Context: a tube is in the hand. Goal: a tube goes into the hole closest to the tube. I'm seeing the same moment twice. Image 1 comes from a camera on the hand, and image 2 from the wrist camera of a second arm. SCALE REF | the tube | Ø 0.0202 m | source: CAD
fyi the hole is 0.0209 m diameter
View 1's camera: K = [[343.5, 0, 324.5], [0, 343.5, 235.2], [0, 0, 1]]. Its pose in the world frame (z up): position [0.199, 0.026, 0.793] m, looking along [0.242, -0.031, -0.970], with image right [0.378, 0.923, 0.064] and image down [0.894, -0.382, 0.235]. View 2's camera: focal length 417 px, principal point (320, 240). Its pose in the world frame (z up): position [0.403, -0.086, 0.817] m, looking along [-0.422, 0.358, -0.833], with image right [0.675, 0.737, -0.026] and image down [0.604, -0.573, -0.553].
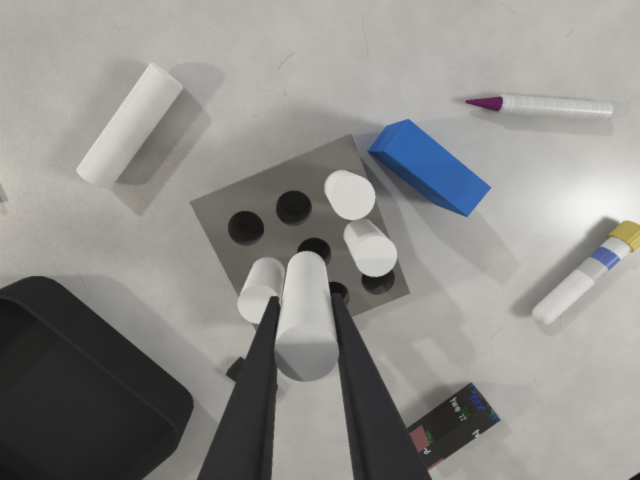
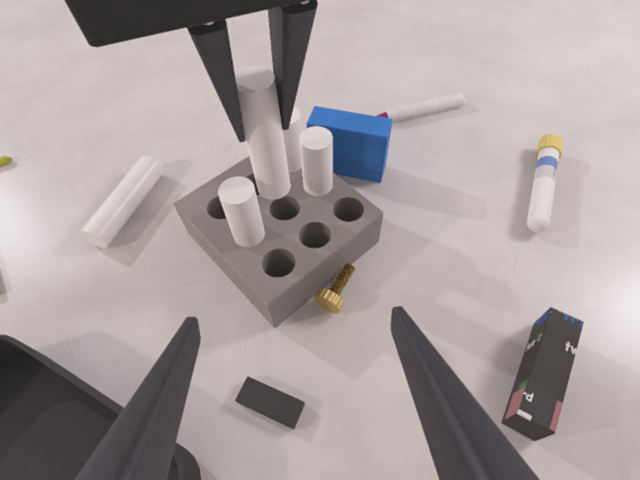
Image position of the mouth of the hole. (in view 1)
(314, 254)
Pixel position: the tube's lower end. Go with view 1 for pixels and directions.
(306, 268)
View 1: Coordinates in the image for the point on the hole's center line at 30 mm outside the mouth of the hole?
(316, 271)
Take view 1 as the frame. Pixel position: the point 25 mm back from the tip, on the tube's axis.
(306, 287)
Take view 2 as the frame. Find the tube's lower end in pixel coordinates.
(274, 187)
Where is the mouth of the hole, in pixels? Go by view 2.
(284, 208)
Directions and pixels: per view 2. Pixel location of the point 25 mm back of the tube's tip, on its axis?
(268, 159)
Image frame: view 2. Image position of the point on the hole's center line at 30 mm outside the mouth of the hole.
(280, 177)
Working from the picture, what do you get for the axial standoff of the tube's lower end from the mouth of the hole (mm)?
23.6
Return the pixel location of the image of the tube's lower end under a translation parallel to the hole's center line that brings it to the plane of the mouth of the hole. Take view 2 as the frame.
(278, 210)
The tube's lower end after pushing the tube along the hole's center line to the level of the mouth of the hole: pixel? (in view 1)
(306, 255)
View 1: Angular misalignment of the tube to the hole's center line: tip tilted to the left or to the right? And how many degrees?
0.8° right
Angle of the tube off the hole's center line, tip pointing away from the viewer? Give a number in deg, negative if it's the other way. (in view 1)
-0.3
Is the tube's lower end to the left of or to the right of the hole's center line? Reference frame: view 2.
Left
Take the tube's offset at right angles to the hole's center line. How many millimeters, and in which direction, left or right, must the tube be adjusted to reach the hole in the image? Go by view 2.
4.5 mm, right
